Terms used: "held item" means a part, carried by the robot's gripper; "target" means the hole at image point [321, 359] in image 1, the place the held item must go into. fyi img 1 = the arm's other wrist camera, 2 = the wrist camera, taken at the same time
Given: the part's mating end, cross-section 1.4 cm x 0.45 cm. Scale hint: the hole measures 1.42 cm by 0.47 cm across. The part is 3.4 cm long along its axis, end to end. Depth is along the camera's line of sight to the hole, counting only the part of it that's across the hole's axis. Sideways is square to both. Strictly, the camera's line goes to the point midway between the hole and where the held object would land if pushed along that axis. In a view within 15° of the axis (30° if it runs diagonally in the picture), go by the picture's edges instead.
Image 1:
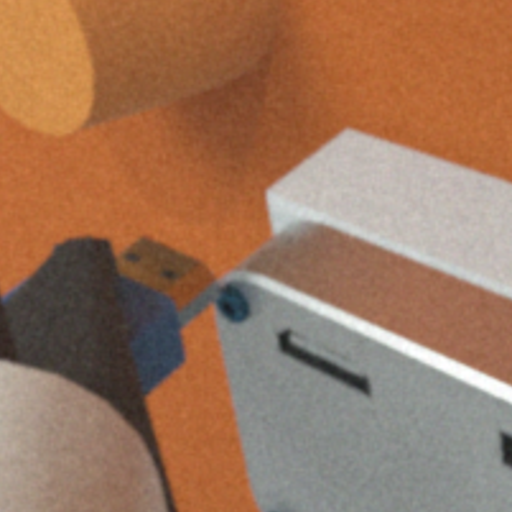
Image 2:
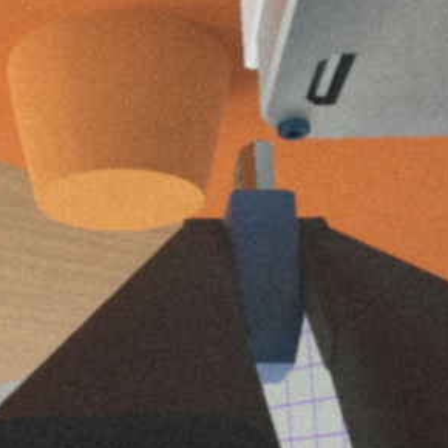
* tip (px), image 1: (176,261)
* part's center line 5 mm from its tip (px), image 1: (149,284)
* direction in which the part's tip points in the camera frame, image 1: [0.67, -0.47, 0.58]
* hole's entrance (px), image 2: (328,81)
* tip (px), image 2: (250,161)
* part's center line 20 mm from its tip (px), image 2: (257,281)
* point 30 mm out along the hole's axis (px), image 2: (348,291)
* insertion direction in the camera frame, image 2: [-0.02, -0.95, 0.32]
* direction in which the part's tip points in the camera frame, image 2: [-0.01, -0.93, 0.36]
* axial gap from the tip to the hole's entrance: 3.2 mm
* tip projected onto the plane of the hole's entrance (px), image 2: (249,142)
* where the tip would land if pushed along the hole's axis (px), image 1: (194,247)
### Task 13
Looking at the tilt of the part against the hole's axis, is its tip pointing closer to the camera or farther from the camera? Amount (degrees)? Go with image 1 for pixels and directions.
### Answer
2° farther
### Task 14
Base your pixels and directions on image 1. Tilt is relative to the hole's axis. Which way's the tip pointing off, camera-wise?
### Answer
Away from the camera.
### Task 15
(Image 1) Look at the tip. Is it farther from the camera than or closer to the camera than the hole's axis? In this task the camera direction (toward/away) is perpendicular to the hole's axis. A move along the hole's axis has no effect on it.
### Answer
farther
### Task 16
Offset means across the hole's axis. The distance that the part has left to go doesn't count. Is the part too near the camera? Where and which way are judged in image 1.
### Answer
No
